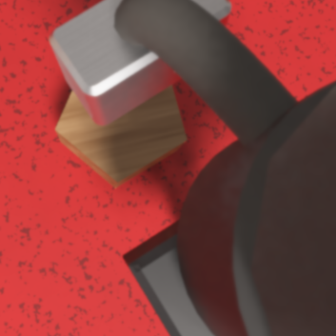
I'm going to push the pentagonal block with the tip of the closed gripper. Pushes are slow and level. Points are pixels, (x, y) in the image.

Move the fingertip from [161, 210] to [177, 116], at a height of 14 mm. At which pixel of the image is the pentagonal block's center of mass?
[121, 121]

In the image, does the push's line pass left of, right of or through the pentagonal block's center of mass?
Right of it

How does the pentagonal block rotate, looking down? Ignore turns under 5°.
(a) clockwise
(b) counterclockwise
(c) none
b
